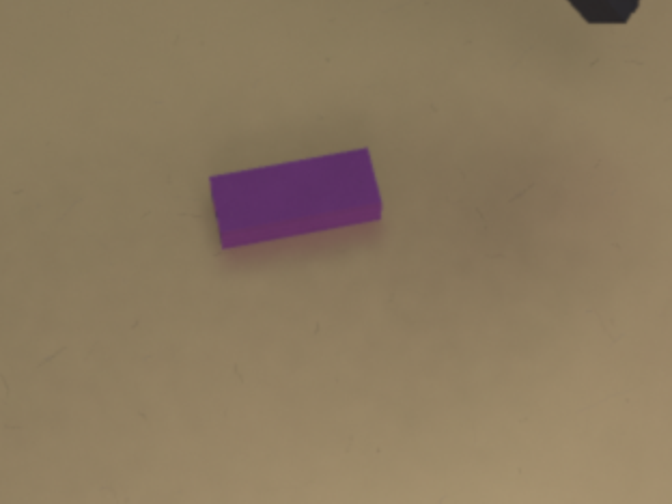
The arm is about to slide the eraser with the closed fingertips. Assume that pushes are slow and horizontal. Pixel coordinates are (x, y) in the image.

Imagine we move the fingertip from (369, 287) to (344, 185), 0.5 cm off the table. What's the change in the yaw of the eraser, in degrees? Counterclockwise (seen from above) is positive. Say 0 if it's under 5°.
48
